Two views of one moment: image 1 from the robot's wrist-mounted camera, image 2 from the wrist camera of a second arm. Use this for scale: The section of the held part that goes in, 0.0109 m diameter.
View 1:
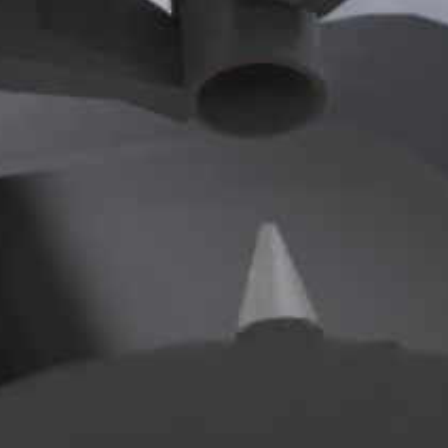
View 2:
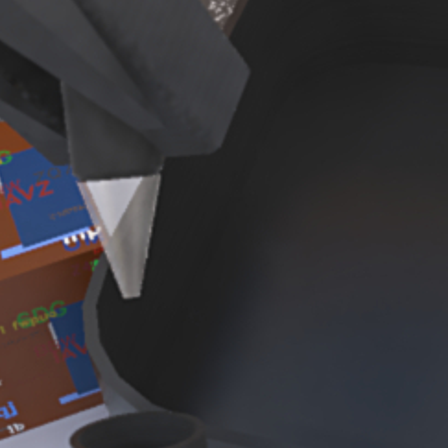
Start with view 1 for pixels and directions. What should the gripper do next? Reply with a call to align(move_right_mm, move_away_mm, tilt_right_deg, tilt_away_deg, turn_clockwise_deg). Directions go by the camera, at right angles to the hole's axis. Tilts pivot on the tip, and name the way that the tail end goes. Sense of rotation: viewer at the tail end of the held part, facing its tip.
align(0.1, -1.6, 0, 0, 0)
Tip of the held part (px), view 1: [268, 227]
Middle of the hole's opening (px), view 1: [257, 100]
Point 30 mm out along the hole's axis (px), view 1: [275, 296]
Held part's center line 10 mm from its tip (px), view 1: [275, 295]
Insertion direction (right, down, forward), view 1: [-0.11, -0.93, 0.35]
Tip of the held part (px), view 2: [131, 296]
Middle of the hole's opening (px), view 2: [137, 432]
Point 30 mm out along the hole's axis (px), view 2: [113, 214]
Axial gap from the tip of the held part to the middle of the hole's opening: 19 mm
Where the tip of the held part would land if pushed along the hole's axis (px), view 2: [145, 429]
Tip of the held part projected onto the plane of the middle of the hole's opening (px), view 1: [257, 107]

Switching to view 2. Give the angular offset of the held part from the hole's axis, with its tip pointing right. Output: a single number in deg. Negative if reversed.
0
